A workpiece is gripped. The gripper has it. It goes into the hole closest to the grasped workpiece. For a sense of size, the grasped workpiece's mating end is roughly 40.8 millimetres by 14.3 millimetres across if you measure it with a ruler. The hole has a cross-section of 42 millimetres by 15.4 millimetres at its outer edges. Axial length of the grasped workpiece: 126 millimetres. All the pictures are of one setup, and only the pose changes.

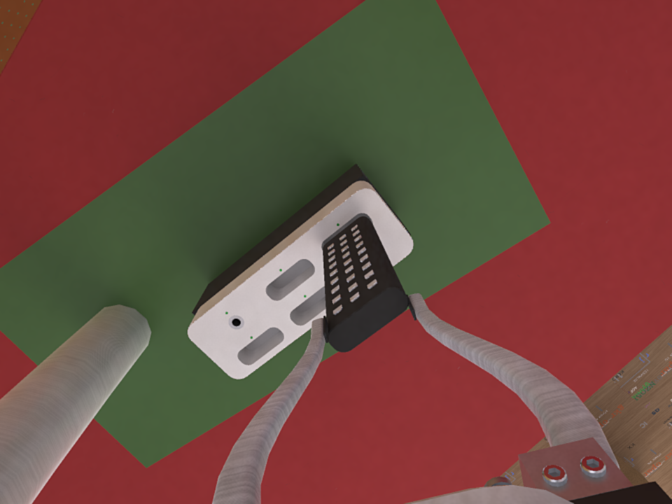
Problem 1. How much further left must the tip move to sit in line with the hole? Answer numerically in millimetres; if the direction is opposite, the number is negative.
0.1
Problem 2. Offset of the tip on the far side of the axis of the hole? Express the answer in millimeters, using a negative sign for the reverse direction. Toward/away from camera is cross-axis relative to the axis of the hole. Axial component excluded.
0.5
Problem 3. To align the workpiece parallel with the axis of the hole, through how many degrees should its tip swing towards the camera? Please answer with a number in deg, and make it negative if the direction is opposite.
0
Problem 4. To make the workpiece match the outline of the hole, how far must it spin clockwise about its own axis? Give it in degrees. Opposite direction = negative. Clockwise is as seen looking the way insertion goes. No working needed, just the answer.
0
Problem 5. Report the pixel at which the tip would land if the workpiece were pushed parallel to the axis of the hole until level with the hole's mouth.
(347, 236)

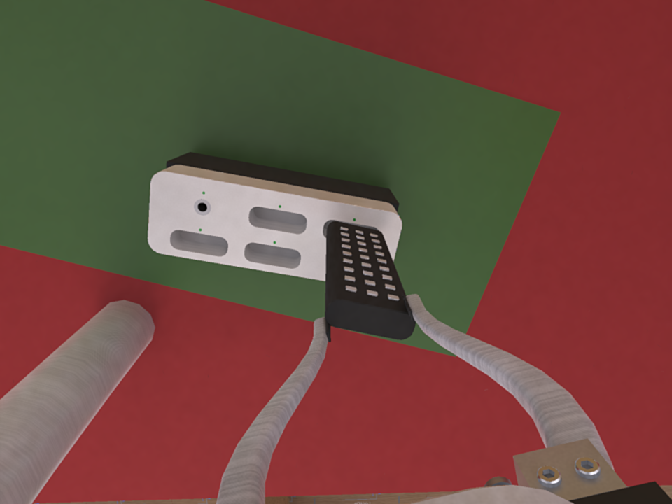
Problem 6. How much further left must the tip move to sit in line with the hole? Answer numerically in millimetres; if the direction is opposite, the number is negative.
2.3
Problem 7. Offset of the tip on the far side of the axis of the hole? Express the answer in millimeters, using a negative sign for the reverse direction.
-1.0
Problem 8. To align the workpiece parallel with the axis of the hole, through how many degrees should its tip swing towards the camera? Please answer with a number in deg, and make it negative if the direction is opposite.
-1
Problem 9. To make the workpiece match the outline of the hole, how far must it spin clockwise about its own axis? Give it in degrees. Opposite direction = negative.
-3
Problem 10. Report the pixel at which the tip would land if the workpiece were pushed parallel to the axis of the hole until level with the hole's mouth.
(354, 231)
